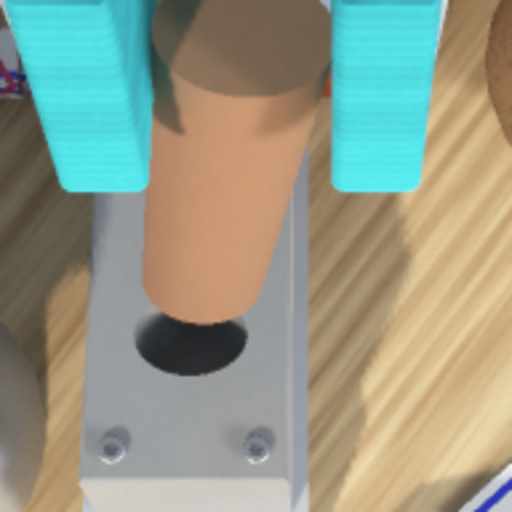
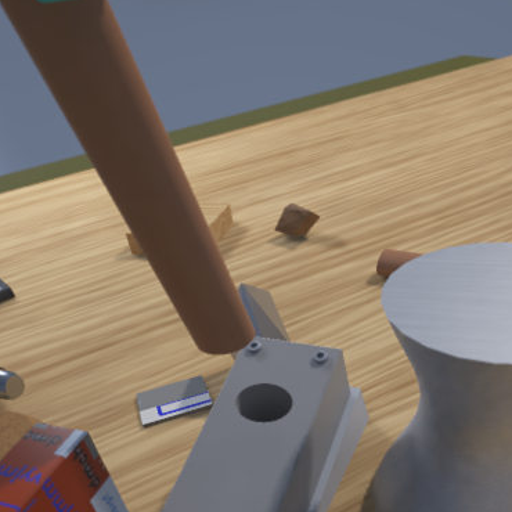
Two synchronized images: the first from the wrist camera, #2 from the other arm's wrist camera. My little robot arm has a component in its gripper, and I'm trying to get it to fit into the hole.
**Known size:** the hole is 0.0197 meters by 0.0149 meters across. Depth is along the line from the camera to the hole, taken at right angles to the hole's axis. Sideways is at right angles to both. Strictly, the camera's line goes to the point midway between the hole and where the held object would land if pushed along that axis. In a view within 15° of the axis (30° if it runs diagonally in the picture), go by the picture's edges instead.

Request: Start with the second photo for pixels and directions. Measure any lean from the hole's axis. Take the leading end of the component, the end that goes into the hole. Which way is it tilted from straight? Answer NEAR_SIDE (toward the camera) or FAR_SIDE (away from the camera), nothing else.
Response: NEAR_SIDE
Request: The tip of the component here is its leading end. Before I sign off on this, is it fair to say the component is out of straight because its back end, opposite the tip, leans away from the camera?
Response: Yes
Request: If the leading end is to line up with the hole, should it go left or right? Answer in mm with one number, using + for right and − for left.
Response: 2.3
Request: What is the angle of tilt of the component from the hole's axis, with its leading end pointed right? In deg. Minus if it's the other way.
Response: 2
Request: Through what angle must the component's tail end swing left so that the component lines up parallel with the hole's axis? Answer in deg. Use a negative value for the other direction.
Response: -2
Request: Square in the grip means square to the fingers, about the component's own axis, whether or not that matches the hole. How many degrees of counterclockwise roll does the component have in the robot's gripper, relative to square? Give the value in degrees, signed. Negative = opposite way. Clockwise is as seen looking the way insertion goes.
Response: 0
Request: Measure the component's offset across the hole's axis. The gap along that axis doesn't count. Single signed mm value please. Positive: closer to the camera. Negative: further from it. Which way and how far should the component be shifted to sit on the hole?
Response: 3.5
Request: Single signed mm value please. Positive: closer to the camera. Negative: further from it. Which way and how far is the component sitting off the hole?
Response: -3.5
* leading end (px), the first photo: [202, 280]
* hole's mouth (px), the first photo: [190, 334]
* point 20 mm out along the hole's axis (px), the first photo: [181, 295]
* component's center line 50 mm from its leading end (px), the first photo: [220, 173]
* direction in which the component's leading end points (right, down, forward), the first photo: [-0.12, 0.24, 0.96]
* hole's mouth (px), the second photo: [263, 402]
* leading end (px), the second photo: [225, 337]
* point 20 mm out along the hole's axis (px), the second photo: [246, 363]
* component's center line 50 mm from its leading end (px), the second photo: [132, 156]
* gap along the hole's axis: 29.4 mm
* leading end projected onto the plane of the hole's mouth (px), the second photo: [253, 397]
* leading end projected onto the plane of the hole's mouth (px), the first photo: [214, 340]
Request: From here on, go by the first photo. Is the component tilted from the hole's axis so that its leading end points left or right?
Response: left
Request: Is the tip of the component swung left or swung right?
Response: It's swung left.
